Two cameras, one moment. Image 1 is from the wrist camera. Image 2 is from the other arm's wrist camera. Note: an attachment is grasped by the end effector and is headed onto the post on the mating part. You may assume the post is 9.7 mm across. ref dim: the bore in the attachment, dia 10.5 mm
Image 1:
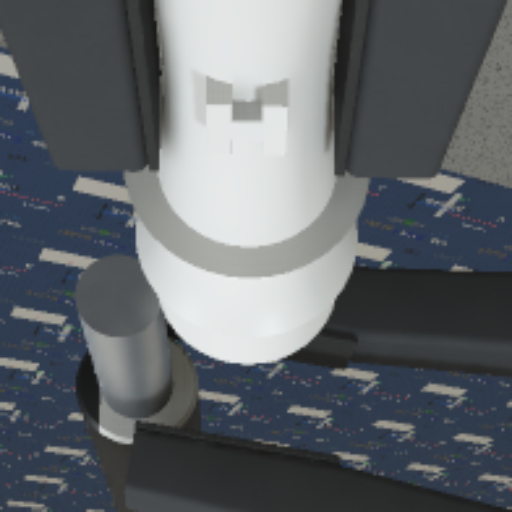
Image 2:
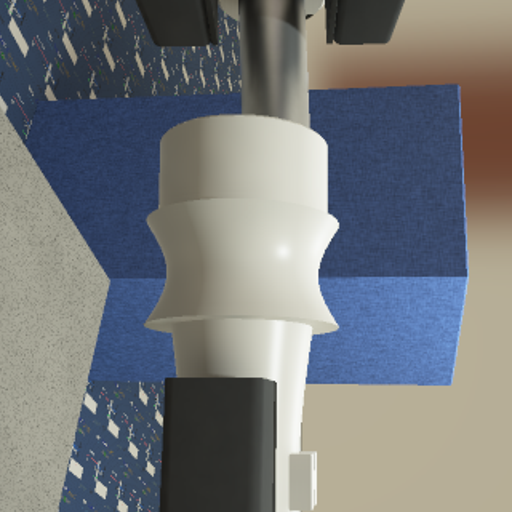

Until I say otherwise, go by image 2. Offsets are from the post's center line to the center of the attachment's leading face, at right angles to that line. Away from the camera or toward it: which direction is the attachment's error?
Toward the camera.

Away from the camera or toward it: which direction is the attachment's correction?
Away from the camera.

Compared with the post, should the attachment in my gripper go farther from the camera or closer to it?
It should go farther from the camera.

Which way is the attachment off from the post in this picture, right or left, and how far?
Left, 4 mm

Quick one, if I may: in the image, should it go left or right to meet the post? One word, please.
right

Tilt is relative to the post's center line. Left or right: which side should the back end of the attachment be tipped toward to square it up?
Right
